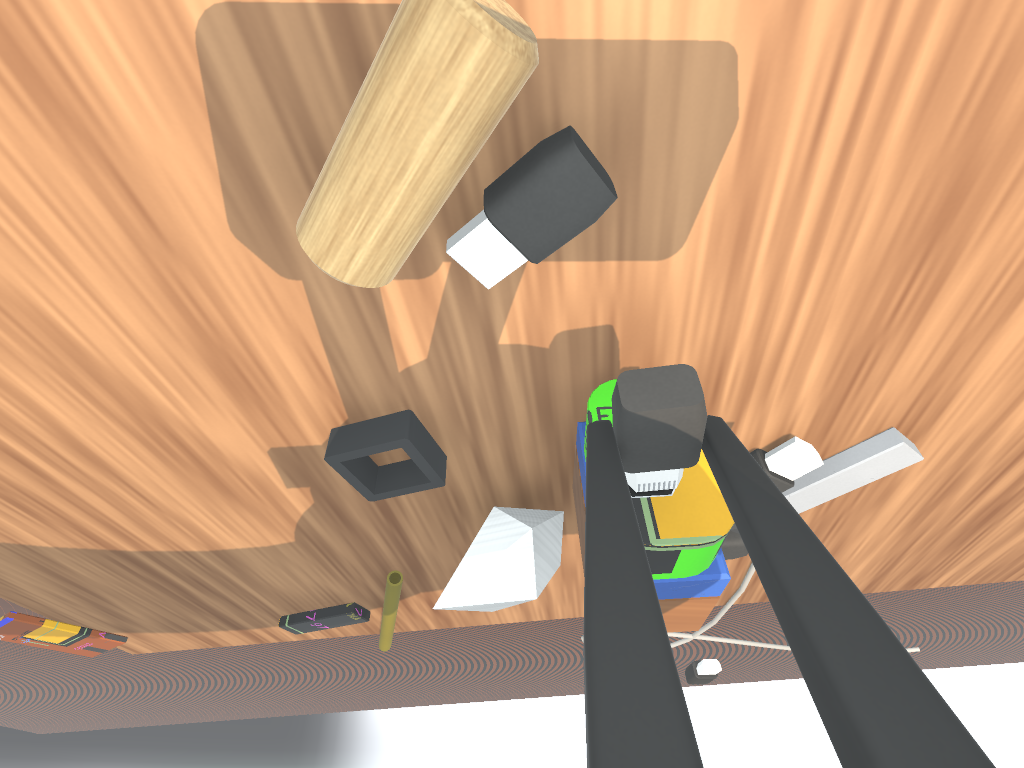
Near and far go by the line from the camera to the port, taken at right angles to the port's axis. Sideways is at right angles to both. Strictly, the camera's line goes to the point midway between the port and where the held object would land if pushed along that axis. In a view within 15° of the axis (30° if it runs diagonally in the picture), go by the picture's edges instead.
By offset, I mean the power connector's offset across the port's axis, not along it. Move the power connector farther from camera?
Yes
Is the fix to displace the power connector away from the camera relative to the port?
Yes
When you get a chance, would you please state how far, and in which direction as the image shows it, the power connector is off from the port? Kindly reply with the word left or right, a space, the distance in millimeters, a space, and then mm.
right 0.8 mm
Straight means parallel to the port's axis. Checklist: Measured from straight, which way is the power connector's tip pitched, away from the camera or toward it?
The tip is pitched 4° away from the camera.
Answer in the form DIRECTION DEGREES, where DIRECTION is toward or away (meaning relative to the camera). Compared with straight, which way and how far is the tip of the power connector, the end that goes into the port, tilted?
away 4
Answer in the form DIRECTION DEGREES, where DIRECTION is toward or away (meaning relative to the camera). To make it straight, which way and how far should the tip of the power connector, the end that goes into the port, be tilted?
toward 4
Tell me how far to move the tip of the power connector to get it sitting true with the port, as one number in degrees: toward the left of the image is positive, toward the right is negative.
5°
